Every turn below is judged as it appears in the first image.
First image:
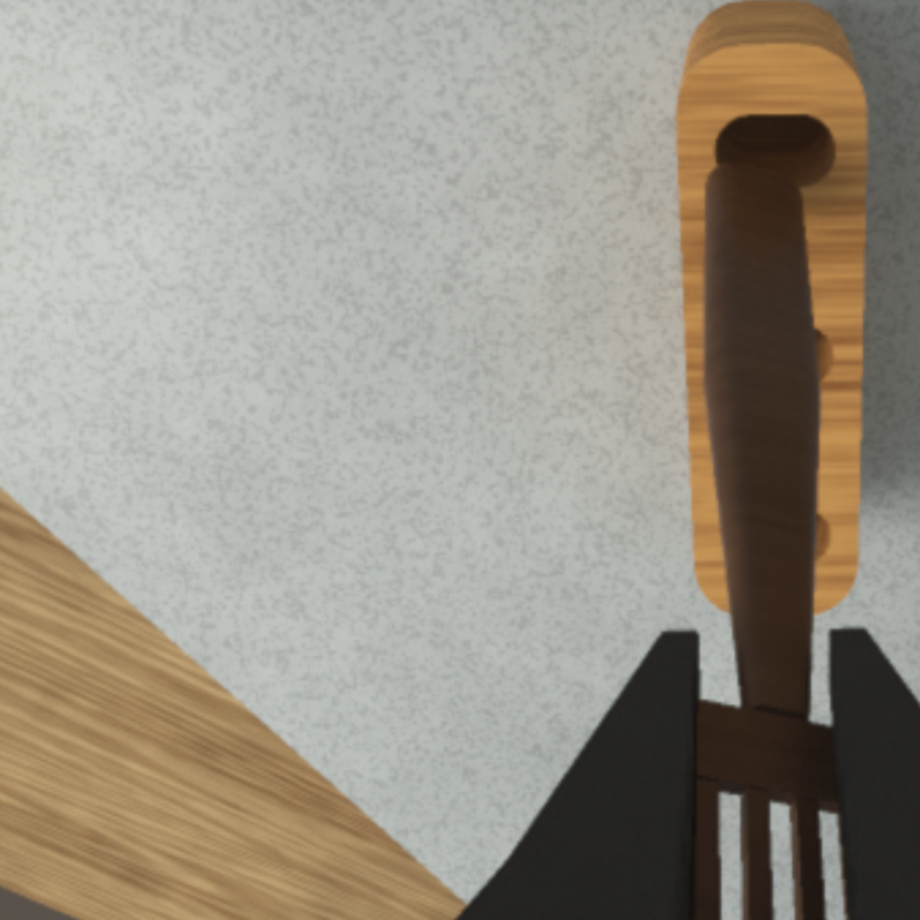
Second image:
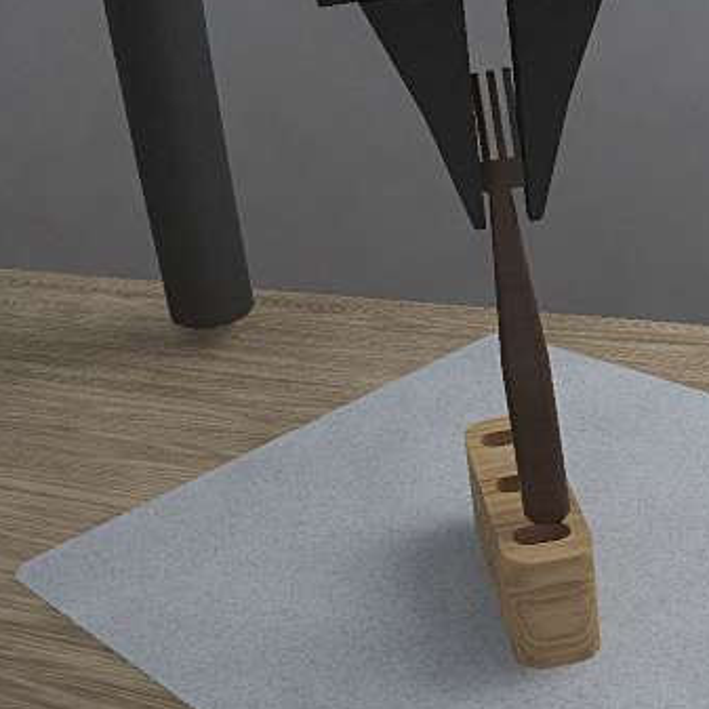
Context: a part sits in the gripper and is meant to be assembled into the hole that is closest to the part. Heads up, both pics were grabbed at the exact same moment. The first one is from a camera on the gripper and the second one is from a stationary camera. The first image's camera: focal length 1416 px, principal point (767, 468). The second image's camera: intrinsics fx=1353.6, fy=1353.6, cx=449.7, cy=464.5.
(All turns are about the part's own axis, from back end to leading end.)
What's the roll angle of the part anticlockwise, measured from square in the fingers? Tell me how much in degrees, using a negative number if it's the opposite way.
-20
